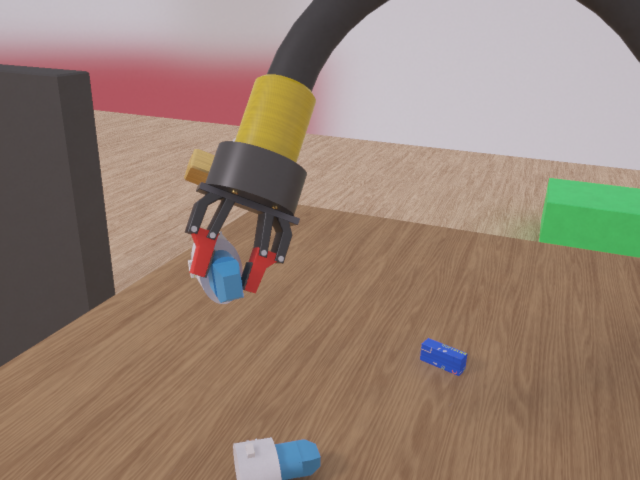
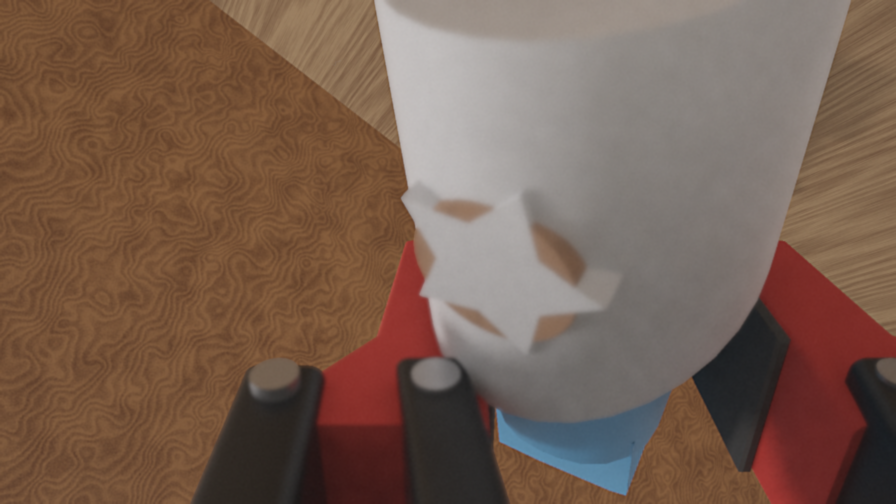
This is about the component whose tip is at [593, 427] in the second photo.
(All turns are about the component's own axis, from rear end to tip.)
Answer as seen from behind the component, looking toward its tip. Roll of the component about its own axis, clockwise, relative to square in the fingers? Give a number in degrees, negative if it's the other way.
29

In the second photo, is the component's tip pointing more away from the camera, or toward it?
away

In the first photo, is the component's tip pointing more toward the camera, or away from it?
toward

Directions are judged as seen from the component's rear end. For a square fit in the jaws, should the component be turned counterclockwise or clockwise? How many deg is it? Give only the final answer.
29° counterclockwise

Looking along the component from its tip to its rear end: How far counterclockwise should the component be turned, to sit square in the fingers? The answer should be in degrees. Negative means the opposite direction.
-29

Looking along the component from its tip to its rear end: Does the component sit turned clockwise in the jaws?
no
